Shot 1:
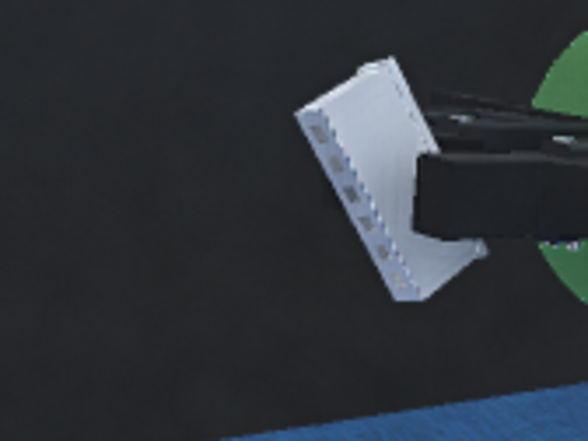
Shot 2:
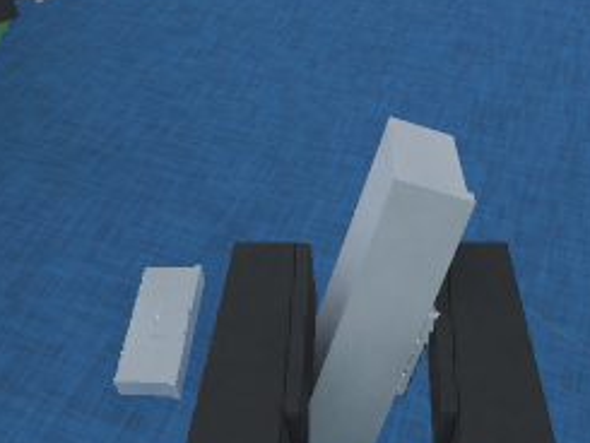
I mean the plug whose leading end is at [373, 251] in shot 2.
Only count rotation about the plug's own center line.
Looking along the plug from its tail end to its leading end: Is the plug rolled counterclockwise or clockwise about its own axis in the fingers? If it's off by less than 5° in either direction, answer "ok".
clockwise
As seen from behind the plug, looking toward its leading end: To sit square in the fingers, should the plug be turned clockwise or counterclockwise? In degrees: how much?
18° counterclockwise
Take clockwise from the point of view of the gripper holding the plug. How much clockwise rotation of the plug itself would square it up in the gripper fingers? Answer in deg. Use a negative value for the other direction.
-18
